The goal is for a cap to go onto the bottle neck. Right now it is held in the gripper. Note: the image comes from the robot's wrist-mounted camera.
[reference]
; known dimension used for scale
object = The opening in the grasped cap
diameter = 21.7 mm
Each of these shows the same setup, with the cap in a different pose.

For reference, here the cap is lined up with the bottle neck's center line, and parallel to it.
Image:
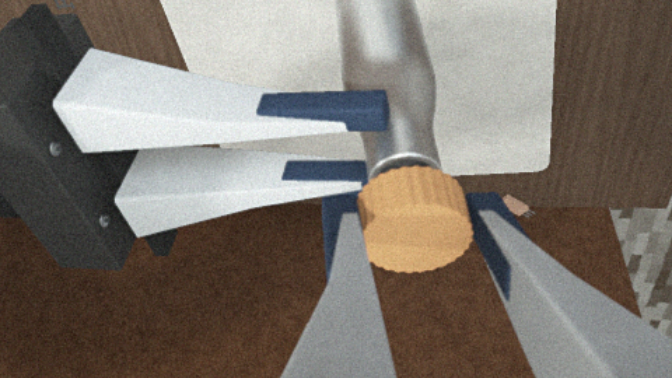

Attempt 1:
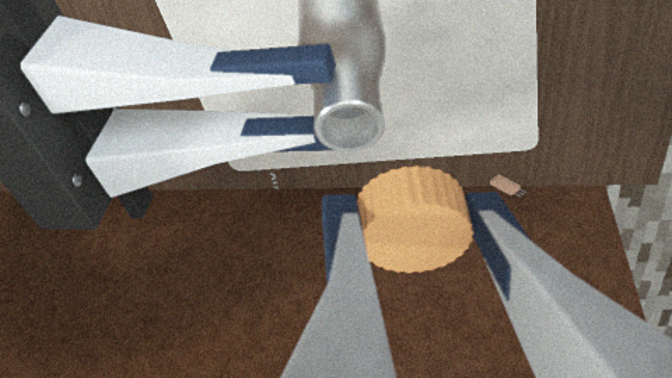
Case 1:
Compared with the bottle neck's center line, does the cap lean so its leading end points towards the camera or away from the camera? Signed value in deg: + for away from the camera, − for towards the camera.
0
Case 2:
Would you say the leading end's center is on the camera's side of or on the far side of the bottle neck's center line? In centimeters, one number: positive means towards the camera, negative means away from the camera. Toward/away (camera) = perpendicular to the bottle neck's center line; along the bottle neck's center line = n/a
-0.55
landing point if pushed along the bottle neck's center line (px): (397, 136)
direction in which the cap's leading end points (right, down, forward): [-0.02, -0.64, 0.77]

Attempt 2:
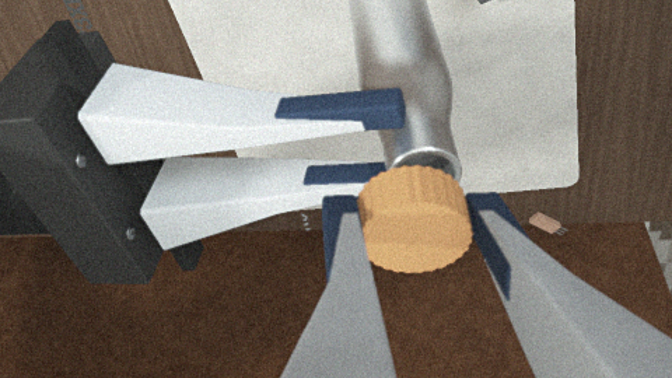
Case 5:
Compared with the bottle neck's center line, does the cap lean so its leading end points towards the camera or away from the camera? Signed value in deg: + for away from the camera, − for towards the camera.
-2
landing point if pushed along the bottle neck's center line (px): (405, 177)
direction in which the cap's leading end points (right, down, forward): [0.02, -0.62, 0.78]
